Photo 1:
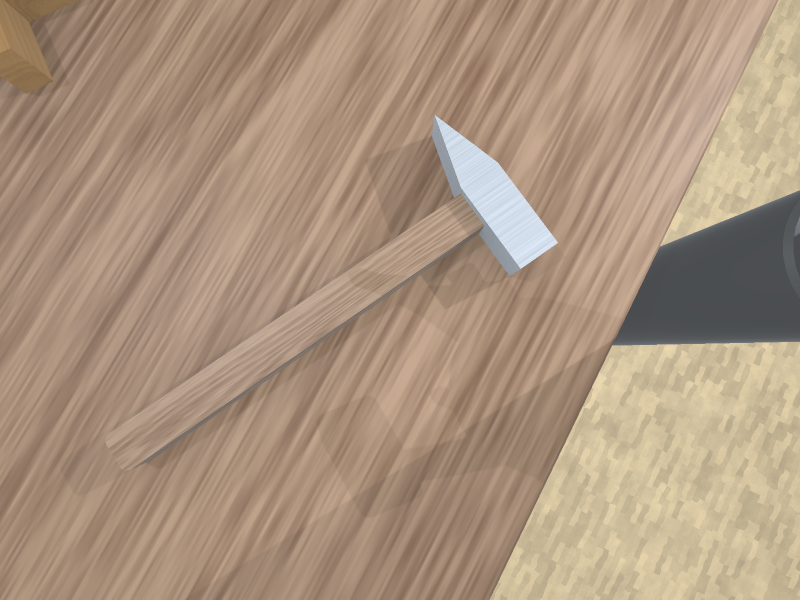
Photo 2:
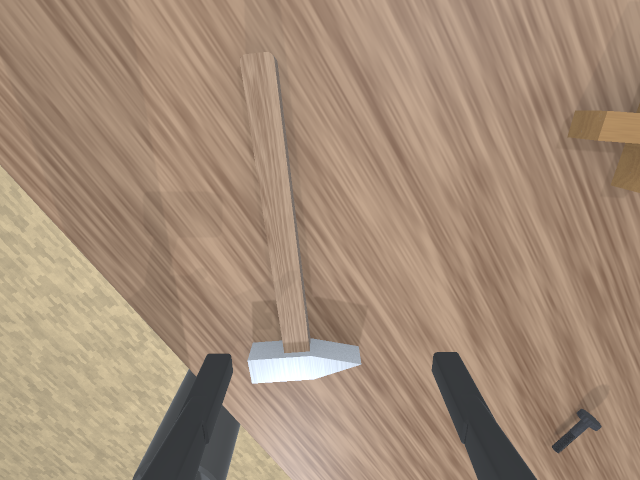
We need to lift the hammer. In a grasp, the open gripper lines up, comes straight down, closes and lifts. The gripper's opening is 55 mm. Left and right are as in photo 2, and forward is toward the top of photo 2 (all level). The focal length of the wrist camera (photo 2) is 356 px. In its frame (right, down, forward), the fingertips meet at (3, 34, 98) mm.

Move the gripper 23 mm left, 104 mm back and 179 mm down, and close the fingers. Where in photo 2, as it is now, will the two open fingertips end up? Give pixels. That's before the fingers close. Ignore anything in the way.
(266, 322) and (330, 322)

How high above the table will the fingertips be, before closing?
5 mm

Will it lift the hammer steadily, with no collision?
Yes

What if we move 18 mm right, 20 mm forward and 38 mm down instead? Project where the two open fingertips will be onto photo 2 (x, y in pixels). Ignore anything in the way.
(302, 246) and (457, 245)
